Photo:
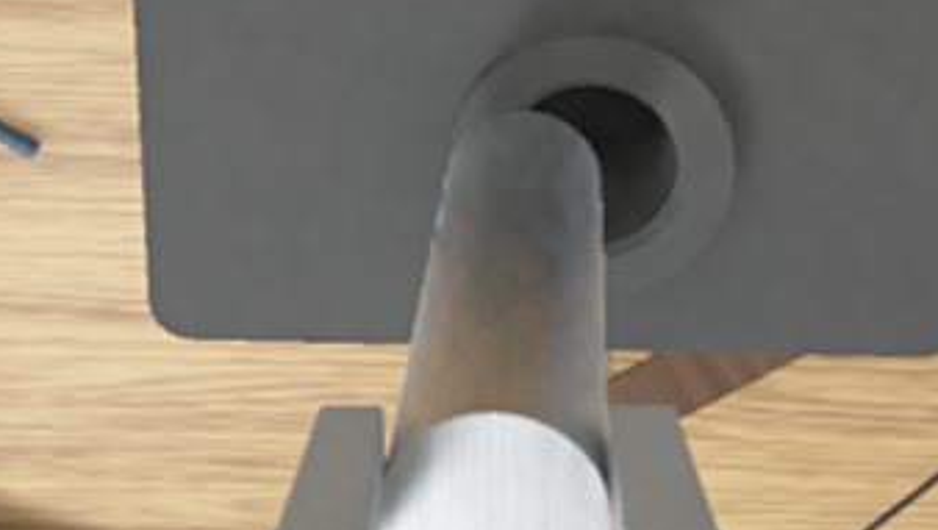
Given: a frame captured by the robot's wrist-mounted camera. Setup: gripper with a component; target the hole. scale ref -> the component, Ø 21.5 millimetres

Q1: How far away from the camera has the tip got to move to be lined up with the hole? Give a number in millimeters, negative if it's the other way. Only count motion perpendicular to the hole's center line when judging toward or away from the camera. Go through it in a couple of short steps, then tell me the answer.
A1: Tip at (523, 184), hole at (590, 171)
Gap along the axis ≈ 10.1 mm
Pushed straight in, it lands at (523, 153)
Its miss has a component of 22.0 px toward the camera
Scale that way ≈ 6.27 px/mm
Offset = 22.0 / 6.27 = 3.5 mm
Answer: 3.5

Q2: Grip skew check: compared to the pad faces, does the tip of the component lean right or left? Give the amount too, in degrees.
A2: right, 3°

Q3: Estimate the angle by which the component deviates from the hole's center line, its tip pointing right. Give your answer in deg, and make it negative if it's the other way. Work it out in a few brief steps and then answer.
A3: Tip at (523, 184)
50 mm back along its center line: (508, 356)
If it were straight, that would be at (526, 384)
The difference has a component of 16.5 px left
At about 9.04 px/mm, that's 16.5 / 9.04 = 1.8 mm
Its tail end leans asin(1.8 / 50) = 2° that way, so its tip points right
Answer: 2

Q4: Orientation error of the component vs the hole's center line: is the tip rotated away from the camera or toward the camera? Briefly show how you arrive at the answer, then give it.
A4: If it were straight, the component would be seen about 26° from end-on
It's seen about 22° from end-on
Its tail end leans 26 - 22 = 4° toward the camera, so its tip points away from the camera
Answer: away
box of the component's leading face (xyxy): [447, 111, 600, 254]
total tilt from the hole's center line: 5°
